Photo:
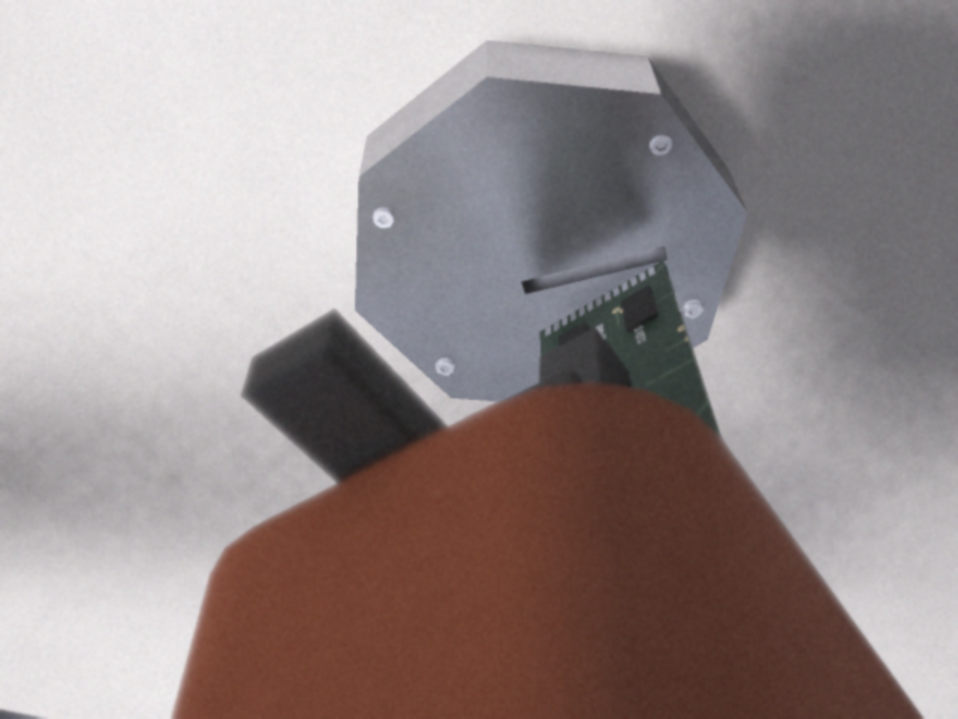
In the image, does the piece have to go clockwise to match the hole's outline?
Yes.
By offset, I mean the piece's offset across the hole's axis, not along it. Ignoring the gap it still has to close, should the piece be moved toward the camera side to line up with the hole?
Yes
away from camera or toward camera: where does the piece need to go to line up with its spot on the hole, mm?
toward camera, 1 mm
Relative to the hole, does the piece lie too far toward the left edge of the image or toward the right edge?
It lies too far toward the right edge.
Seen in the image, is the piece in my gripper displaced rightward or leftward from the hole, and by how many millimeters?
Rightward, 1 mm
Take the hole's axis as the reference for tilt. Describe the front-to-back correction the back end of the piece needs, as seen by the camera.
Leaning away from the camera
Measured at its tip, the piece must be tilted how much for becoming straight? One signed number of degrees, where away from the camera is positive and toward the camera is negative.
-12°
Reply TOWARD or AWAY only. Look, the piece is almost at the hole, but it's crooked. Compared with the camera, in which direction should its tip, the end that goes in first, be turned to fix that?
TOWARD
